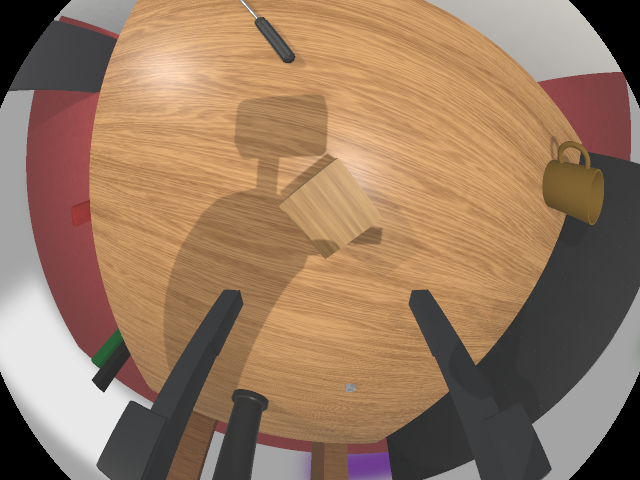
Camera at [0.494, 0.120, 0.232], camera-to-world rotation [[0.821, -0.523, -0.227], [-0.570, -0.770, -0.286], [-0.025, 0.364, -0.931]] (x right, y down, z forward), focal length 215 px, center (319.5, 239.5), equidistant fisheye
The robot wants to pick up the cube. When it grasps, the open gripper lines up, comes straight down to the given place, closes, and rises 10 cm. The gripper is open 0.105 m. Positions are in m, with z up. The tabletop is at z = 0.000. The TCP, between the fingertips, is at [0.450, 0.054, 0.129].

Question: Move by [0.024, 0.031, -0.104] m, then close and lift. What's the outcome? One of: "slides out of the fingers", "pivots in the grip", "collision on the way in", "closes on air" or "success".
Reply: success
